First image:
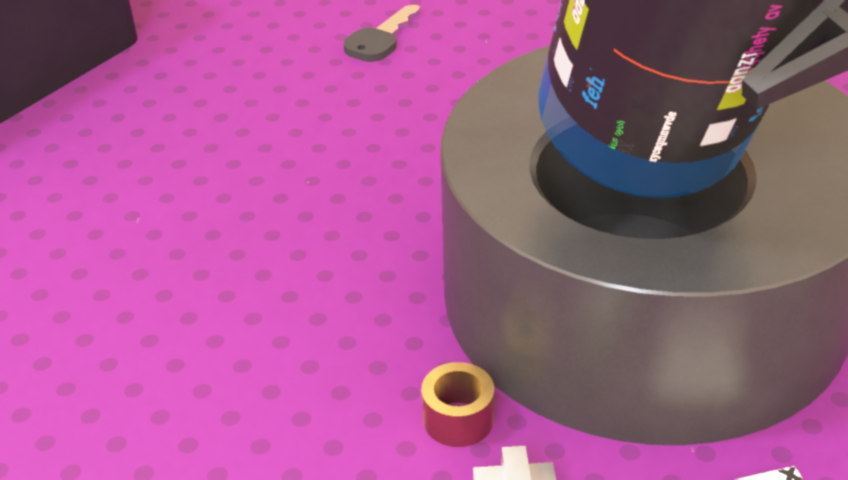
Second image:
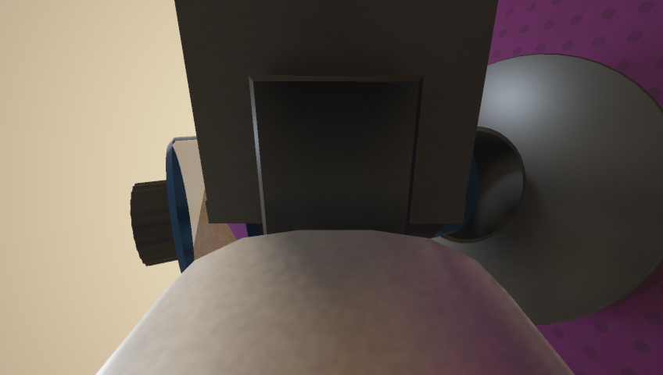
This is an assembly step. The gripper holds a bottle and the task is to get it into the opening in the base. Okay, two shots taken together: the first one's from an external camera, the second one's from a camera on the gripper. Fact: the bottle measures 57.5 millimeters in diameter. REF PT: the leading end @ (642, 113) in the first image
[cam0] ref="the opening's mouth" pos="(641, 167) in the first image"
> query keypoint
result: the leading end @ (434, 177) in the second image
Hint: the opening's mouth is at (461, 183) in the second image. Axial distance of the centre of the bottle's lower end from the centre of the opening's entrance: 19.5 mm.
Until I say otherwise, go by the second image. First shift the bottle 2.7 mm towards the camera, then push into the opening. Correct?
Not yet. Tilt the bottle's rear end 17° up in the image and 9° towards the camera, pivoting on its leading end. Then make that move, and guide it straight in.
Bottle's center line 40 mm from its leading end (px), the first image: (681, 11)
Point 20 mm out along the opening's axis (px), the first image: (648, 107)
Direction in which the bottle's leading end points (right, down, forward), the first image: [-0.07, 0.52, 0.85]
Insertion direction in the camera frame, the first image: [0.03, 0.76, 0.65]
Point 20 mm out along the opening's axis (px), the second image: (438, 178)
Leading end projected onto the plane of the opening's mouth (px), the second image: (456, 183)
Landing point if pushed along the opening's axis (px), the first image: (635, 171)
